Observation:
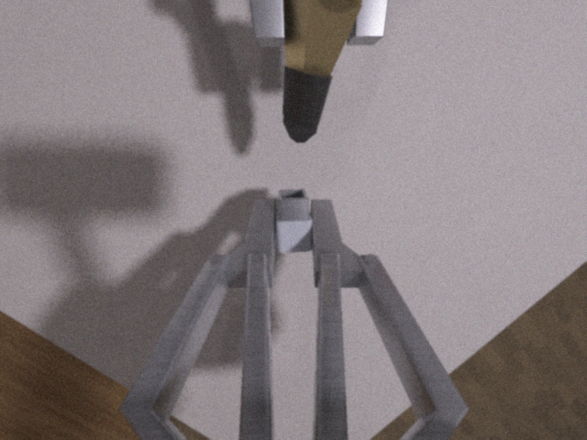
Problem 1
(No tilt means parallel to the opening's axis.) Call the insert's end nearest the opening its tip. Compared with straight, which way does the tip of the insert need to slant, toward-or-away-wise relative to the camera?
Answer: Toward the camera
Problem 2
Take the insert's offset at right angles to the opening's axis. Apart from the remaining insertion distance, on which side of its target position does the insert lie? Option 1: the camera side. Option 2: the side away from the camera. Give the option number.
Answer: 1
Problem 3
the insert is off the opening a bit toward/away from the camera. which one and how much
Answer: toward, 7.3 mm
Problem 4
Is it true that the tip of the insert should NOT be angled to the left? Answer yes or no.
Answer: yes
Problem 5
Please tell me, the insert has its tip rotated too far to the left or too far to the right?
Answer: Too far to the left.
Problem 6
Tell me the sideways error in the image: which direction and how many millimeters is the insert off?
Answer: Right, 2.4 mm
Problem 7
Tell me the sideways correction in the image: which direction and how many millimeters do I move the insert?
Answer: Left, 2.4 mm
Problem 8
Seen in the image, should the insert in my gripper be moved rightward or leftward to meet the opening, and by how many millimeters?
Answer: Leftward, 2.4 mm
